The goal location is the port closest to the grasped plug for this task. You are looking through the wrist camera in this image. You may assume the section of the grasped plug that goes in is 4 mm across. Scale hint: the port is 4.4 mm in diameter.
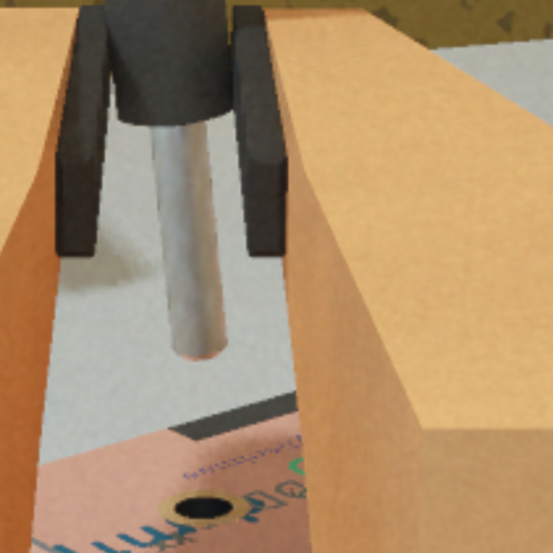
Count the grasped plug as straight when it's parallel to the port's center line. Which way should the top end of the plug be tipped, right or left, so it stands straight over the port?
It should be tipped right.
